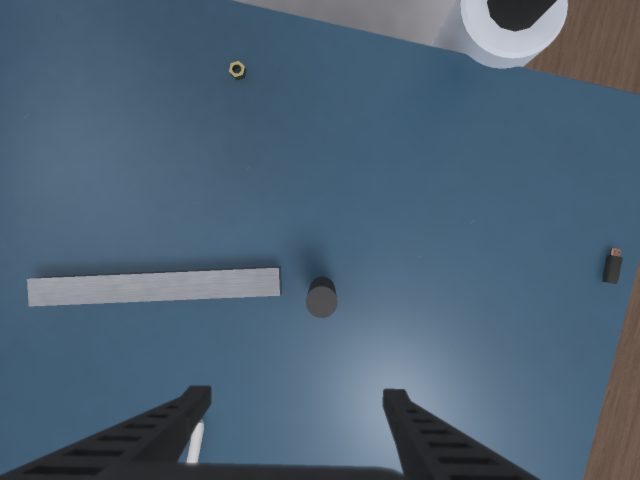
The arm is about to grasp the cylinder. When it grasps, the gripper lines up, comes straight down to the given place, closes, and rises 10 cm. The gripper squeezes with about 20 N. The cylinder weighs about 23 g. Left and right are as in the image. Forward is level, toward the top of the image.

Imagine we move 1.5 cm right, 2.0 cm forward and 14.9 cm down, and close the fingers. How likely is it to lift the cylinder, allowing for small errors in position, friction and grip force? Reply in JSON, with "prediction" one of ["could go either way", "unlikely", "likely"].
{"prediction": "could go either way"}
